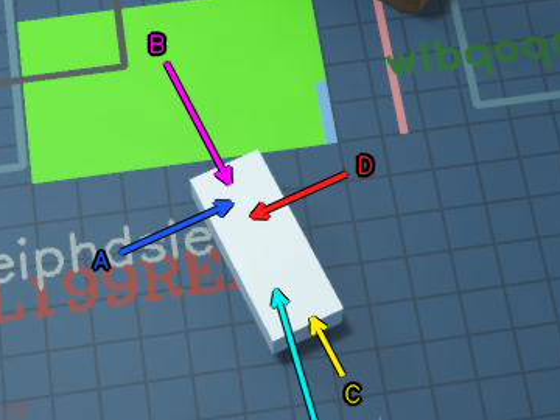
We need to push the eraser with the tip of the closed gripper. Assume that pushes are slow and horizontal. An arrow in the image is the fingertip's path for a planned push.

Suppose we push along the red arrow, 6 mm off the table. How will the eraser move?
It slides, and turns counterclockwise by about 30° (seen from above).
